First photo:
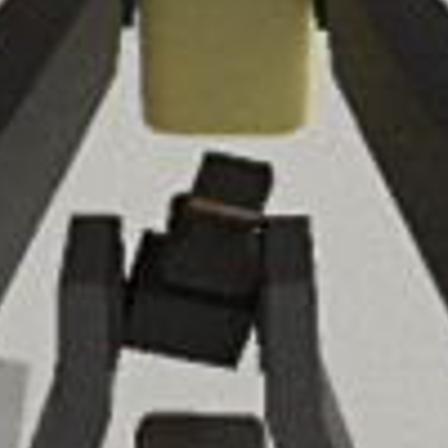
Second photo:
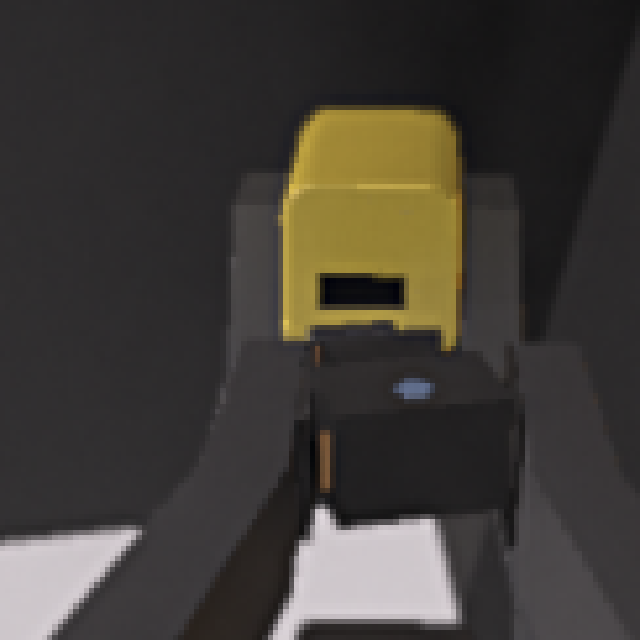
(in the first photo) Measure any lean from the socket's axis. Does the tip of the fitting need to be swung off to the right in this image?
No.
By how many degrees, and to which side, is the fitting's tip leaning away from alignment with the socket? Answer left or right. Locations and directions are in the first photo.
15 degrees, right
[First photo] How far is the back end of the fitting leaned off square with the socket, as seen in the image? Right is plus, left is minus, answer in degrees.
-15°
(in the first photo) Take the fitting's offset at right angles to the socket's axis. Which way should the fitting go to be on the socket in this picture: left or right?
left
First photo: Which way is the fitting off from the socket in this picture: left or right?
right
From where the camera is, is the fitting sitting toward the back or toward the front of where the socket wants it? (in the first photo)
front
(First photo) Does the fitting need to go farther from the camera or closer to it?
Farther from the camera, by 1.5 mm.
